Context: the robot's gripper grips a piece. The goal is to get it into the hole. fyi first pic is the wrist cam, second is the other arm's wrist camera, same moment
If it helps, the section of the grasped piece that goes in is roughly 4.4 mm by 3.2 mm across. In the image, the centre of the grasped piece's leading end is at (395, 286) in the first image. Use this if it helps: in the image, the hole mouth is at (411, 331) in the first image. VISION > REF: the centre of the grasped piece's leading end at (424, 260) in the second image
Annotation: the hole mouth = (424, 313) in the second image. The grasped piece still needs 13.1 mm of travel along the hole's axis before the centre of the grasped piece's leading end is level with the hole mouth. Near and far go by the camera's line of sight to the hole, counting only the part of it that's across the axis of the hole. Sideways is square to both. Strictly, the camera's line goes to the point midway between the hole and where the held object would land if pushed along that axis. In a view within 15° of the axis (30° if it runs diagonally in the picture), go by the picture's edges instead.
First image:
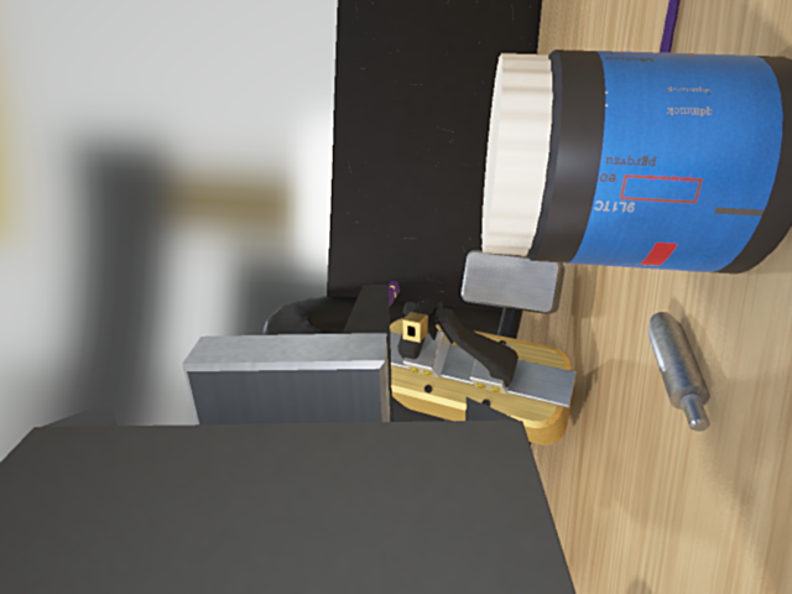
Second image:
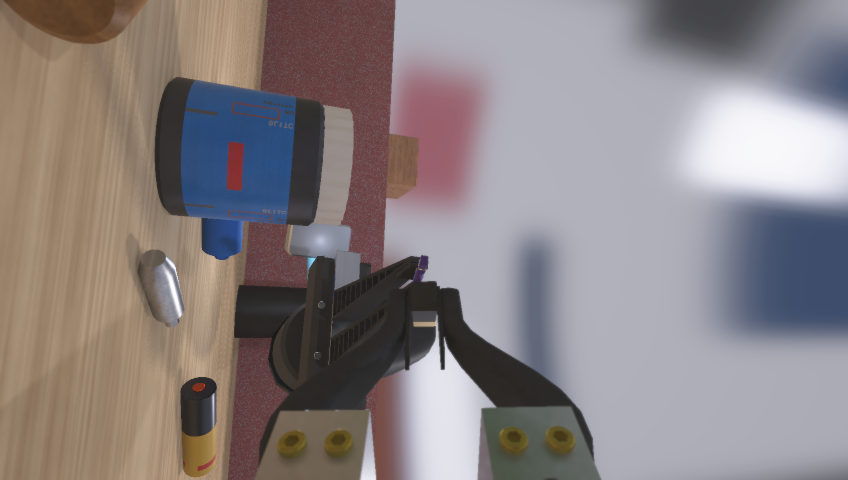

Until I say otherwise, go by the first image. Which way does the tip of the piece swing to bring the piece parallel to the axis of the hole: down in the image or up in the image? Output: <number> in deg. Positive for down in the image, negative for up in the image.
6
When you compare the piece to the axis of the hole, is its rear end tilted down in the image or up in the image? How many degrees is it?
Down, 6 degrees
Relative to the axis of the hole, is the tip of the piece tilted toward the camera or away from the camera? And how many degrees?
Away, 4 degrees
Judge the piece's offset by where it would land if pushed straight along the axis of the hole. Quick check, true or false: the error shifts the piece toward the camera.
True
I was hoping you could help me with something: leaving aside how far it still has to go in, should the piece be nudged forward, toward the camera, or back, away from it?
back
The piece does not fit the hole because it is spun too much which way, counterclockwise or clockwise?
counterclockwise
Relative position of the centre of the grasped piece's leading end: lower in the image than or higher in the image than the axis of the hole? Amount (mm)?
Higher, 17 mm
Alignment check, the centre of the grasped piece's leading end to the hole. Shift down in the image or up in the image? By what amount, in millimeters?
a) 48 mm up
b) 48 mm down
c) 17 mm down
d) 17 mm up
c
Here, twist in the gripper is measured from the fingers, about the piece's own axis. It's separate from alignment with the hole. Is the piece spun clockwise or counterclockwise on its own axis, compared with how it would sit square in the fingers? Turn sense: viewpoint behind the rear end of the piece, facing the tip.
Counterclockwise
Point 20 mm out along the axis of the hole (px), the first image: (389, 353)
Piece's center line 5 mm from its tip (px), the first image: (390, 292)
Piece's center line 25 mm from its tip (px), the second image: (417, 279)
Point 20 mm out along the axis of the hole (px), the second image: (424, 324)
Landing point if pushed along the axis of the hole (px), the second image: (424, 248)
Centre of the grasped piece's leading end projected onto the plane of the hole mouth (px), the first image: (410, 275)
